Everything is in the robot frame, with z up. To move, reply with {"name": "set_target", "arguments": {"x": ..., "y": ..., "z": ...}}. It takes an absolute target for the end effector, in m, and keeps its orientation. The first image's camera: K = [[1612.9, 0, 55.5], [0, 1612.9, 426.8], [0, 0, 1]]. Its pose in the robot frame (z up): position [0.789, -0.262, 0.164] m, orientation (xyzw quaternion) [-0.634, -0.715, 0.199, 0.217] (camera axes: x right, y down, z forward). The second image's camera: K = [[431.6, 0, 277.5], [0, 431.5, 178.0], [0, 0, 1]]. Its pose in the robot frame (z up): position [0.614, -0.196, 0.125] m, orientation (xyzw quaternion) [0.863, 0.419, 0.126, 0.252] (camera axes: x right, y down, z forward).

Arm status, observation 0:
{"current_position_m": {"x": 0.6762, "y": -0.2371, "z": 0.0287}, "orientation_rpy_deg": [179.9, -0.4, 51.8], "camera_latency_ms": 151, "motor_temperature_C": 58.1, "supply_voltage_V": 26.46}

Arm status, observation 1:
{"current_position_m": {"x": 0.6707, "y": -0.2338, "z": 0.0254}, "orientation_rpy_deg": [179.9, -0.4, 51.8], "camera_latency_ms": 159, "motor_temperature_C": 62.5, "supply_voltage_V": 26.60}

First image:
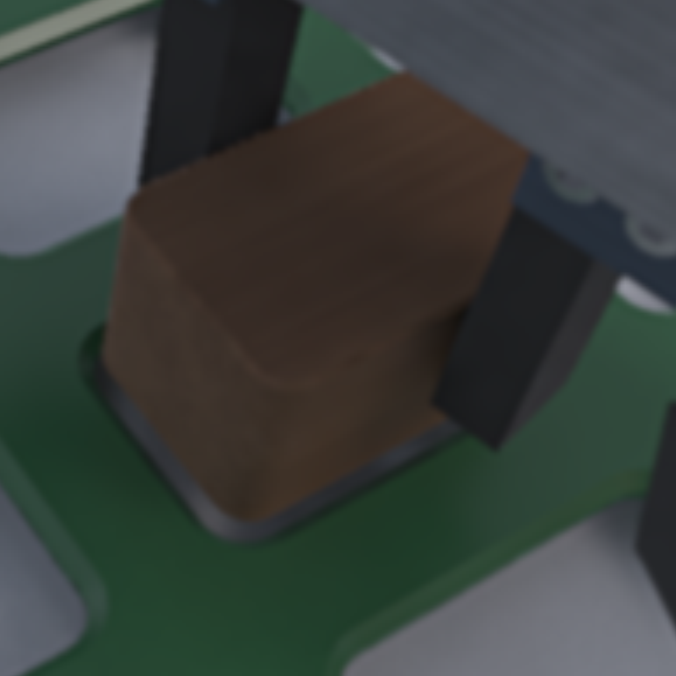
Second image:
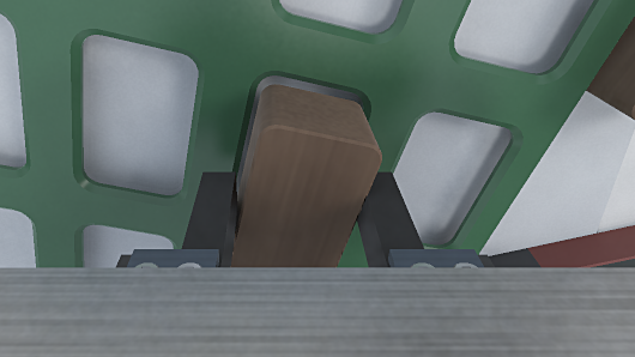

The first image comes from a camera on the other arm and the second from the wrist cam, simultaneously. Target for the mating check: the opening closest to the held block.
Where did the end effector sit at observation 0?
{"x": 0.6762, "y": -0.2371, "z": 0.0287}
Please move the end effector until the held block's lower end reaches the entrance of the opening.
{"name": "set_target", "arguments": {"x": 0.6704, "y": -0.2338, "z": 0.0243}}
